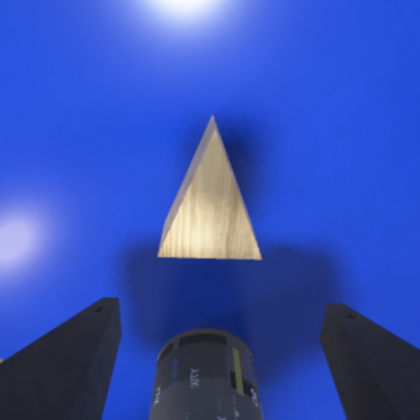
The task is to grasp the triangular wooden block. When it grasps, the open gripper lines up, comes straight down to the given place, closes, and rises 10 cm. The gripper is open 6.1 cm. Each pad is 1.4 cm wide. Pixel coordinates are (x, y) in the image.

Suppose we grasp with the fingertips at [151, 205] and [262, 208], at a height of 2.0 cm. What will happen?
It's held firmly, and lifts cleanly.
